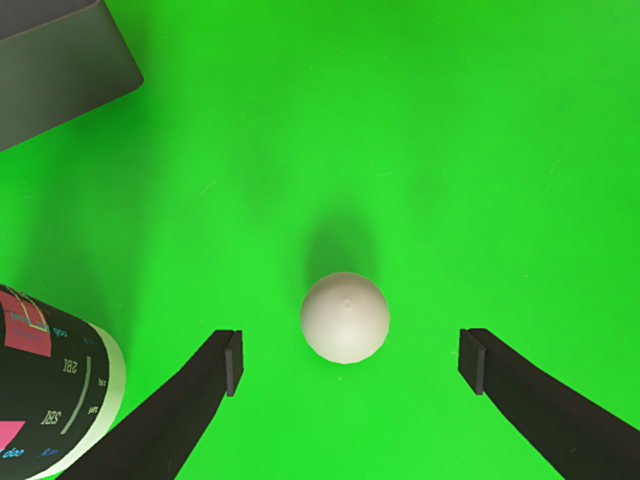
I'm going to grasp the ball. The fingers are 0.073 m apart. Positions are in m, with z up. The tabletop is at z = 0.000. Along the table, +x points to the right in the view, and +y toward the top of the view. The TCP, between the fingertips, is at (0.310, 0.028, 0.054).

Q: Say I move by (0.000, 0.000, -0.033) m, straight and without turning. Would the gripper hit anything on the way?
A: No
